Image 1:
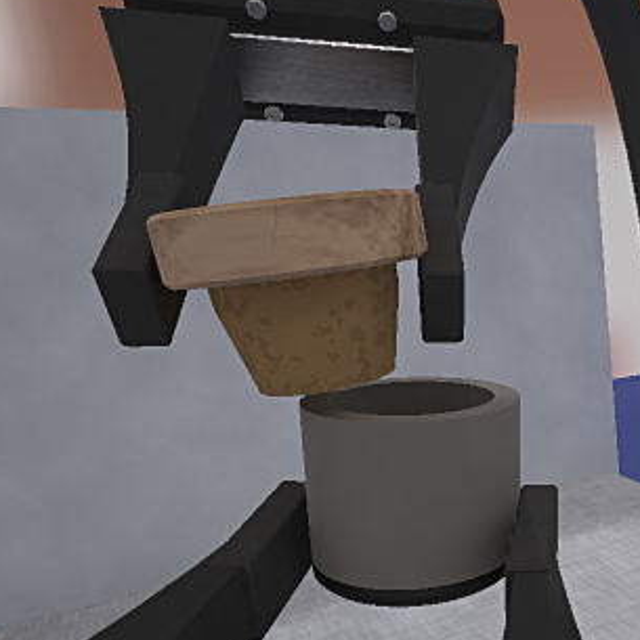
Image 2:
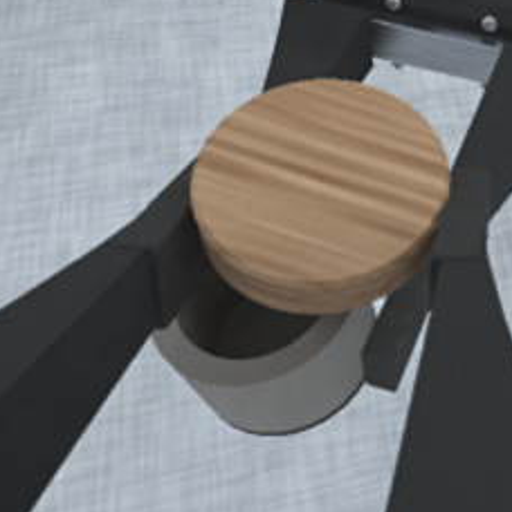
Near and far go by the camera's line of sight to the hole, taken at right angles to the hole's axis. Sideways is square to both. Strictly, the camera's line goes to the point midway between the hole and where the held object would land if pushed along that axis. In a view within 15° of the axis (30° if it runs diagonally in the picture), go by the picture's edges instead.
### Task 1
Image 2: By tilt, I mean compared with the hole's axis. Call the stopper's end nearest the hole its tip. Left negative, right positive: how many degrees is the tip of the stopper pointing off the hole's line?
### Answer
-7.4°
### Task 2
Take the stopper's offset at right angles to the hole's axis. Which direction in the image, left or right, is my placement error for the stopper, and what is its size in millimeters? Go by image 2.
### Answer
Right, 15.7 mm
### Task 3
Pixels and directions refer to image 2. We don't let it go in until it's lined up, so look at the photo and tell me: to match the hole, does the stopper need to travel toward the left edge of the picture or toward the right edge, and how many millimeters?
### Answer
Toward the left edge, 15.7 mm
